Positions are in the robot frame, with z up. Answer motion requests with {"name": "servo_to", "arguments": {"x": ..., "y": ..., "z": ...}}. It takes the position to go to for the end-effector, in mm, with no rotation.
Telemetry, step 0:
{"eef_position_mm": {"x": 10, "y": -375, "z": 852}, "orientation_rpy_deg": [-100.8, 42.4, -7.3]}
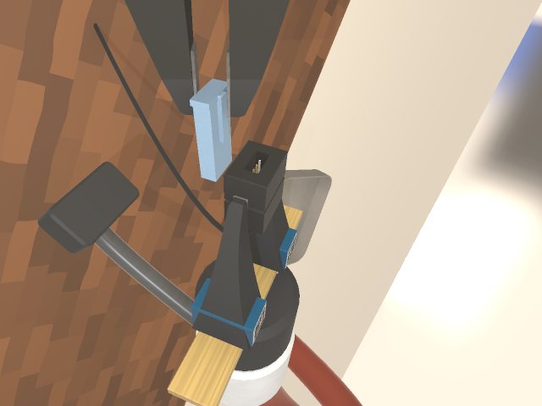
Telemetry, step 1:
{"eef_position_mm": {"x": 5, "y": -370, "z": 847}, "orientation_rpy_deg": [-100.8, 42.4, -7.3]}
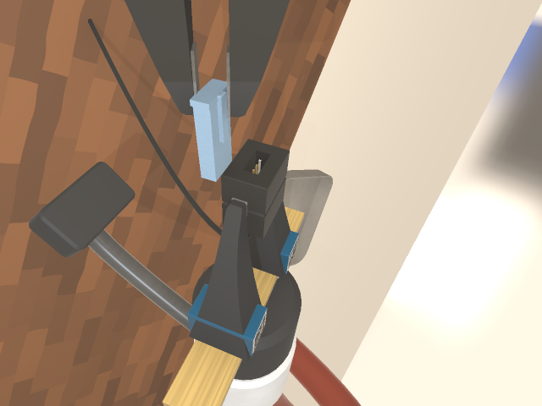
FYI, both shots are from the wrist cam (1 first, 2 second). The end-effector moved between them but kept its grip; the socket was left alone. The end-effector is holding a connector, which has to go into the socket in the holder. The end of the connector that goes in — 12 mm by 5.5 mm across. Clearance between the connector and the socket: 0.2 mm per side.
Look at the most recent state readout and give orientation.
[-100.8, 42.4, -7.3]

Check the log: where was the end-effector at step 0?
{"x": 10, "y": -375, "z": 852}
